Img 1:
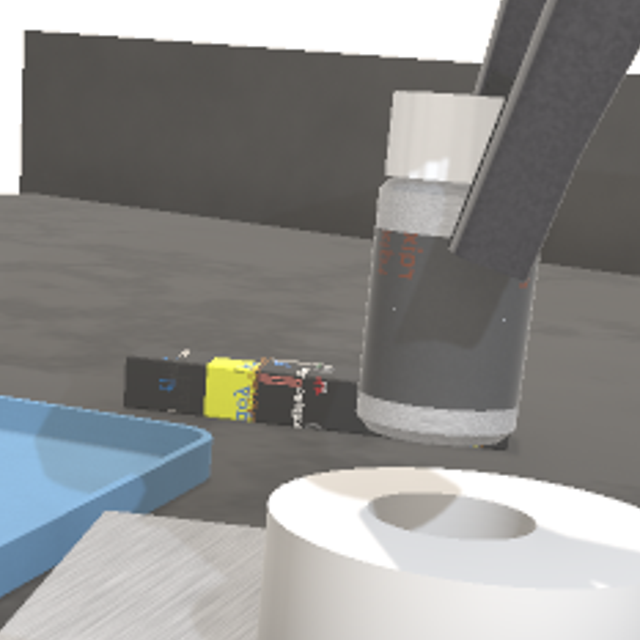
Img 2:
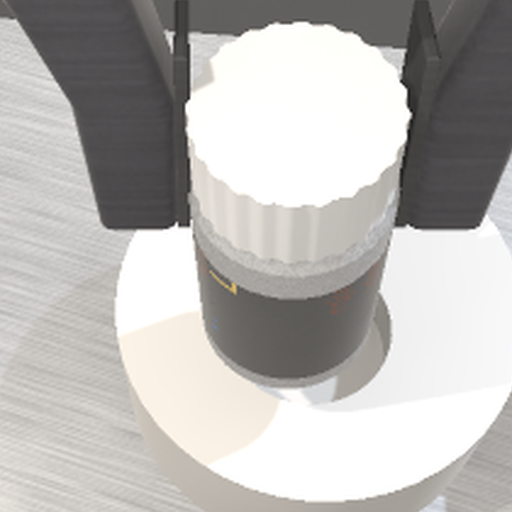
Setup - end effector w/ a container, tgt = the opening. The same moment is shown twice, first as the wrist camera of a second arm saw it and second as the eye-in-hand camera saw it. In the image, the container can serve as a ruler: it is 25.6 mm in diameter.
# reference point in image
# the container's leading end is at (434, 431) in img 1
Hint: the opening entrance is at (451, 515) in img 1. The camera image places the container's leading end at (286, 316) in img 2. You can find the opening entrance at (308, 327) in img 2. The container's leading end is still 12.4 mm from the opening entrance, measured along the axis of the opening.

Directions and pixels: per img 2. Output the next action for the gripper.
Move the container 3.7 mm to the right and 4.7 mm further from the camera. Then push it straight in.
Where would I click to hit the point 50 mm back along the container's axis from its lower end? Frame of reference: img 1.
(473, 104)
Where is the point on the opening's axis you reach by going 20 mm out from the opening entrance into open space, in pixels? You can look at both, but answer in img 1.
(467, 392)
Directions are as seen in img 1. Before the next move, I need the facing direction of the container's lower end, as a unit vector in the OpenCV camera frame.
[-0.08, 0.94, 0.33]
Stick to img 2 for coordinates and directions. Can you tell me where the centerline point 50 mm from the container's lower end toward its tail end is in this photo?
(296, 115)
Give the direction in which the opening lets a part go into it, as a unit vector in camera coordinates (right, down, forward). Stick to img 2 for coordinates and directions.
[0.02, 0.37, 0.93]
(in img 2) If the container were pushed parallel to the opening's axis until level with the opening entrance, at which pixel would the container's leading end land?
(282, 349)
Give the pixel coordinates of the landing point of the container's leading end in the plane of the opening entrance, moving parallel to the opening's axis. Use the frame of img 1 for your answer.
(424, 506)
